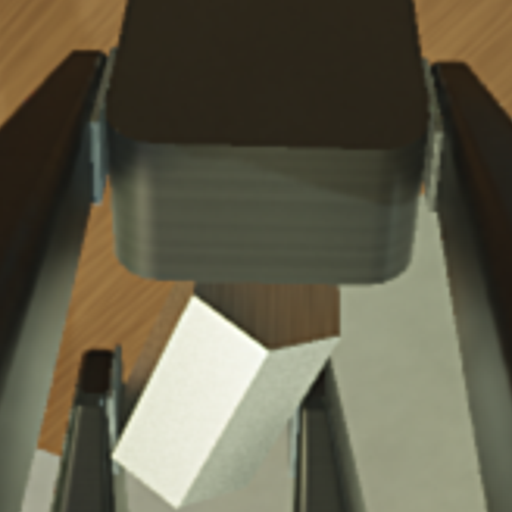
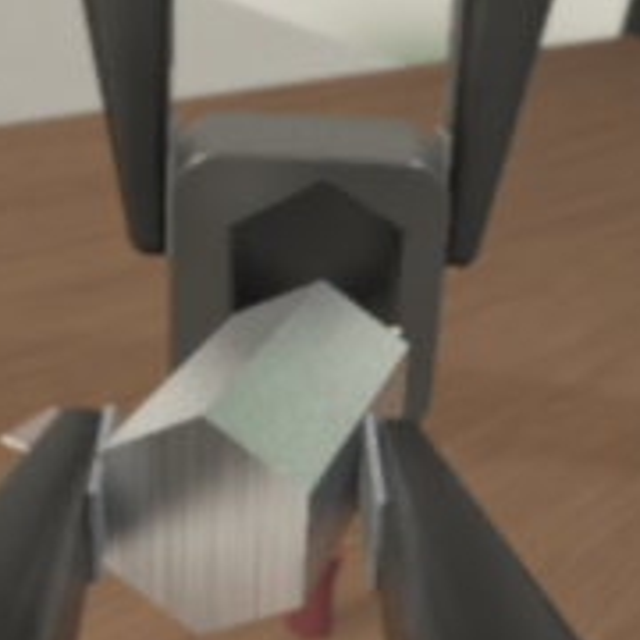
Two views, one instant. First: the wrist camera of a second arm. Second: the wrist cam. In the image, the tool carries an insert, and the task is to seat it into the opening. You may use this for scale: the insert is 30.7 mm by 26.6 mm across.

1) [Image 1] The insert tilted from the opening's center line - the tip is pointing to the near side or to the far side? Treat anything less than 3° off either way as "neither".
neither
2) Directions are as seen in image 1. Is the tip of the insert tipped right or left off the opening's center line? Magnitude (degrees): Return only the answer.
20° right
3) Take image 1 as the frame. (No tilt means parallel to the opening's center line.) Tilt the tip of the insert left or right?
Left
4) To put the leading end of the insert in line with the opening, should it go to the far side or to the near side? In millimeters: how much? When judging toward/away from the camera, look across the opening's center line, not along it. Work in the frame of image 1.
5.7 mm to the near side
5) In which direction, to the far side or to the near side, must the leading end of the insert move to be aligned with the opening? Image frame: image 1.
Near side
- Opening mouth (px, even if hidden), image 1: (276, 193)
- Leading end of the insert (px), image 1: (269, 283)
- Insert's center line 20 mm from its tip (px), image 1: (229, 354)
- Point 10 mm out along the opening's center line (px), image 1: (274, 239)
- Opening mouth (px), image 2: (317, 280)
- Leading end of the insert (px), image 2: (317, 377)
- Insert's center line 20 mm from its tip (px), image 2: (272, 435)
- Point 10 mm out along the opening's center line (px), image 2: (319, 302)
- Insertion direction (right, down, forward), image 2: [-0.04, -0.44, 0.89]
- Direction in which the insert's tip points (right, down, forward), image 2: [0.30, -0.42, 0.85]
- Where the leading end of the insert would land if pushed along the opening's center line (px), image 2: (311, 313)
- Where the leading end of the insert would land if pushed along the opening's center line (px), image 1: (273, 169)
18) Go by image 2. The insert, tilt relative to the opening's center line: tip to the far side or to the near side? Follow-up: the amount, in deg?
2° to the far side
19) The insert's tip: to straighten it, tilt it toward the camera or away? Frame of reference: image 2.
Toward, by 2°.
